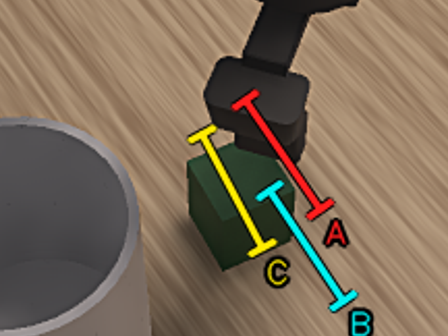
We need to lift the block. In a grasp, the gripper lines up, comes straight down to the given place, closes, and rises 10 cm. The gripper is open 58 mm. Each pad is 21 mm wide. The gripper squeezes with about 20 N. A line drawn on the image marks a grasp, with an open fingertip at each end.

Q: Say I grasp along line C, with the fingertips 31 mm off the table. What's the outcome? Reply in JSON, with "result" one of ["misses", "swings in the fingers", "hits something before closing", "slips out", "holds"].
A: {"result": "holds"}
